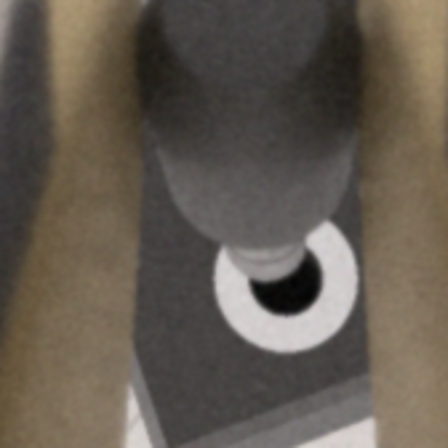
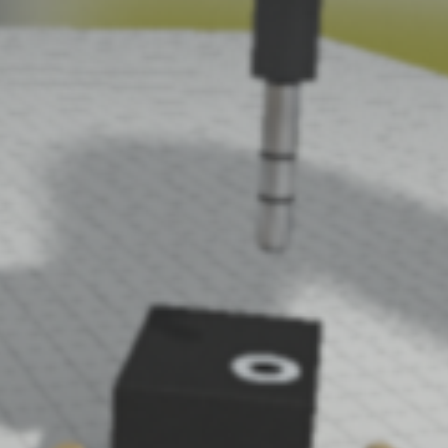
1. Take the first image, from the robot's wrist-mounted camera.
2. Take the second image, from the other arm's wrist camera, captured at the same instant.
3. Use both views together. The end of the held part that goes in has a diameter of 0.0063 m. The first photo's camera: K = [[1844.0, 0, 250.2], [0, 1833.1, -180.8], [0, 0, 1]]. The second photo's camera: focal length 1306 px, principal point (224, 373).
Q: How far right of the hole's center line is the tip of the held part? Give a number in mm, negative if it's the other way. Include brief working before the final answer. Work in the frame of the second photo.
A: Bottom at (273, 248), hole at (265, 368)
Gap along the axis ≈ 23.5 mm
Pushed straight in, it lands at (262, 371)
Its miss has a component of 3.3 px left
Scale that way ≈ 5.44 px/mm
Offset = 3.3 / 5.44 = 0.6 mm
So: -0.6

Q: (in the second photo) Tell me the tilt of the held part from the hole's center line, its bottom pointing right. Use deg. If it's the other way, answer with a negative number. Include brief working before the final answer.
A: Bottom at (273, 248)
30 mm back along its center line: (283, 76)
If it were straight, that would be at (287, 76)
The difference has a component of 4.5 px left
At about 5.95 px/mm, that's 4.5 / 5.95 = 0.8 mm
Its upper end leans asin(0.8 / 30) = 2° that way, so its bottom points right
So: 2

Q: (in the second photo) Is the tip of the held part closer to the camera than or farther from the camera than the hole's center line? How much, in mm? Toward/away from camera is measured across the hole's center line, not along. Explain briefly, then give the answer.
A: Bottom at (273, 248), hole at (265, 368)
Gap along the axis ≈ 23.5 mm
Pushed straight in, it lands at (262, 371)
Its miss has a component of 3.4 px closer to the camera
Scale that way ≈ 1.98 px/mm
Offset = 3.4 / 1.98 = 1.7 mm
So: 1.7 mm closer
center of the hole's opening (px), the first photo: (286, 278)
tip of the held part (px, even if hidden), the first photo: (265, 240)
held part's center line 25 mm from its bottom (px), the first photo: (259, 173)
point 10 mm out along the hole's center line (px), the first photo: (287, 262)
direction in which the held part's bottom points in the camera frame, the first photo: [0.02, 0.38, 0.92]
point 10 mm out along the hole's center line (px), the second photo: (270, 317)
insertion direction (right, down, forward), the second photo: [-0.07, 0.93, 0.37]
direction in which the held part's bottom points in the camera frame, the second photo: [-0.04, 0.93, 0.37]
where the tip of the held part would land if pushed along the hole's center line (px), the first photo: (265, 279)
